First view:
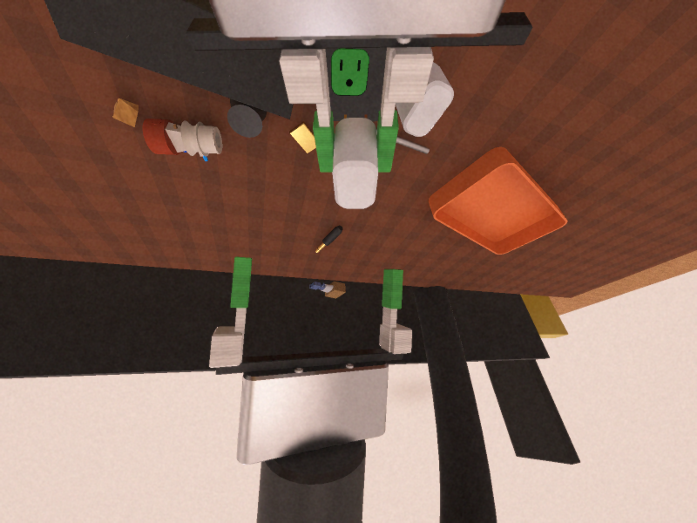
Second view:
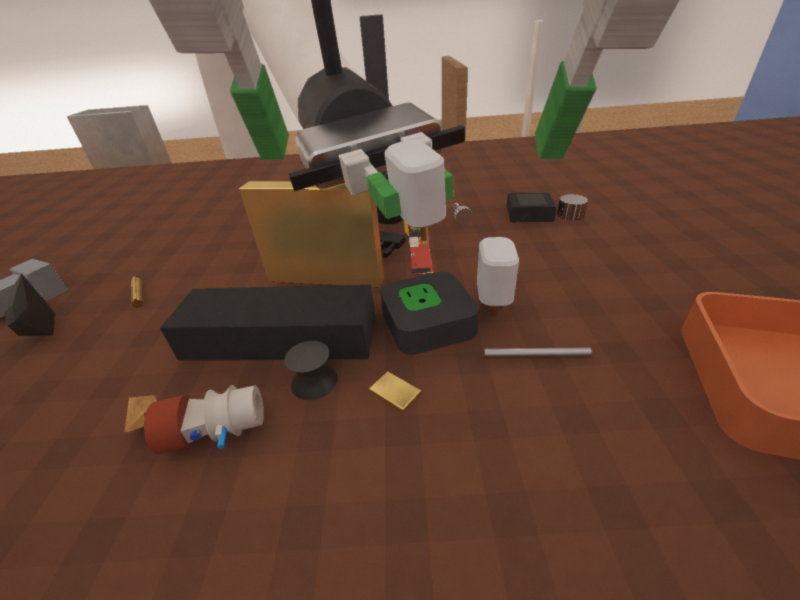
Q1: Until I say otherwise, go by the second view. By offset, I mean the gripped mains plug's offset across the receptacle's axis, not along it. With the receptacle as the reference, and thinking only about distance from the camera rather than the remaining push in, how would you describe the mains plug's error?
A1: Closer to the camera than the target
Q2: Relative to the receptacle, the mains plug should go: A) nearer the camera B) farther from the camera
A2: B
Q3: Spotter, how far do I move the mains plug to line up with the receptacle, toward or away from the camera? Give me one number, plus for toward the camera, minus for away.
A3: -7.9 mm
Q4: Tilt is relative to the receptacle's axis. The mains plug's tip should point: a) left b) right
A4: a
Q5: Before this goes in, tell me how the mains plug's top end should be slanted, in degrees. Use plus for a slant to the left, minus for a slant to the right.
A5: -2.9°
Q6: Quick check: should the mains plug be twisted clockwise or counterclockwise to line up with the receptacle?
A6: clockwise
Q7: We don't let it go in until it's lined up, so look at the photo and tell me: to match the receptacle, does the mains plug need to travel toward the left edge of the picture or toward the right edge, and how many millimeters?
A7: Toward the left edge, 2.5 mm
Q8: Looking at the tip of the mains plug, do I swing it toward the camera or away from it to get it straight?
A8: Toward
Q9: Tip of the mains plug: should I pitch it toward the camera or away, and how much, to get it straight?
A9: Toward, 7.6°
